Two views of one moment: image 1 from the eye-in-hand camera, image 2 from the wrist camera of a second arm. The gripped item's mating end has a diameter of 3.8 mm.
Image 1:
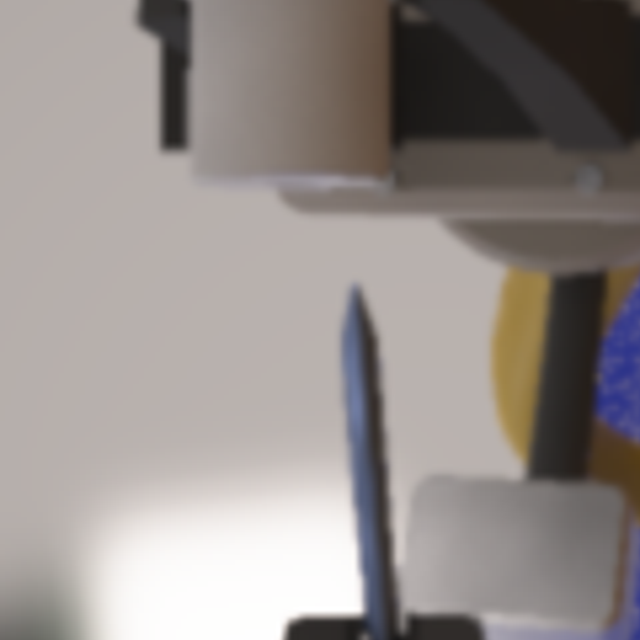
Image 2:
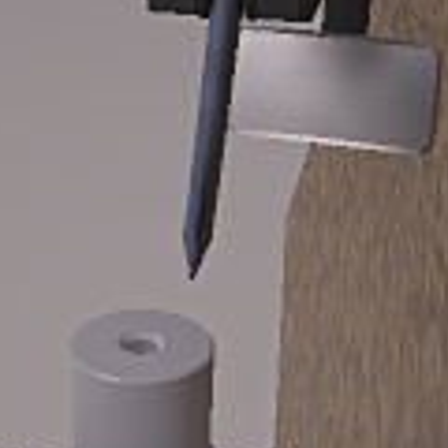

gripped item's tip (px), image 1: (354, 282)
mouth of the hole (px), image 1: (289, 183)
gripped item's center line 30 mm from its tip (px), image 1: (378, 586)
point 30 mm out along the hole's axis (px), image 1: (291, 484)
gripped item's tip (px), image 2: (191, 279)
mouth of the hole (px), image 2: (141, 342)
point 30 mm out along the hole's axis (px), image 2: (140, 121)
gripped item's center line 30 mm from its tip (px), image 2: (222, 41)
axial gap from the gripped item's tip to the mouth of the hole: 9.8 mm
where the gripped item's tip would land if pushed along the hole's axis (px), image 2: (189, 347)
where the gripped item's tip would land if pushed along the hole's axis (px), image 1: (355, 182)
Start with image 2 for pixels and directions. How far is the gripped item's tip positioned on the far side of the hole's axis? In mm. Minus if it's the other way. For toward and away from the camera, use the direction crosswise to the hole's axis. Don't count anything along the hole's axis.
-1.3
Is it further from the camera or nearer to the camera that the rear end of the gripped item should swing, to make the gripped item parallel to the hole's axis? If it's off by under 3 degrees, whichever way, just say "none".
nearer
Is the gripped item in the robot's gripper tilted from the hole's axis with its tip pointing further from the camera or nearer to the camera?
nearer
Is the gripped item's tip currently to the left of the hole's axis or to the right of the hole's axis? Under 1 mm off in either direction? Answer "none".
right
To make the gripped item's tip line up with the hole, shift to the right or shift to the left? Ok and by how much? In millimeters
left, 6.3 mm
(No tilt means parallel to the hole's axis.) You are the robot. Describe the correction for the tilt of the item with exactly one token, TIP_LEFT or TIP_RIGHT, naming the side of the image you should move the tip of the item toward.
TIP_RIGHT
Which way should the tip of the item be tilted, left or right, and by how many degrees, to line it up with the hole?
Right, 6 degrees
